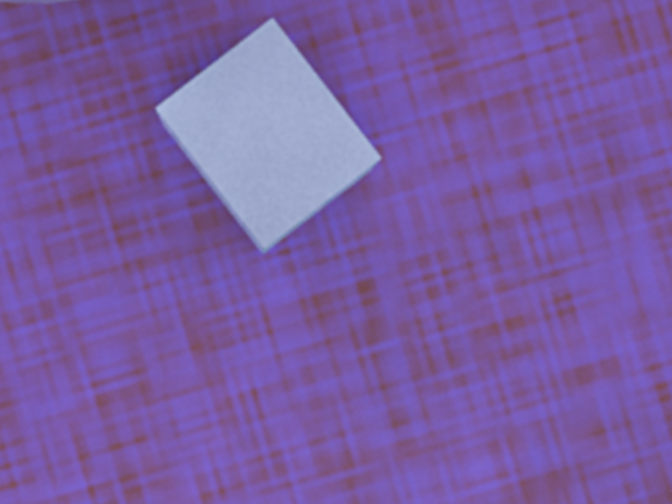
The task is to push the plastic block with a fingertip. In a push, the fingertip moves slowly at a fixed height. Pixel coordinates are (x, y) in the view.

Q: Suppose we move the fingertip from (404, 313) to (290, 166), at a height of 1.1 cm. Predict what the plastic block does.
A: It slides along with almost no turn.
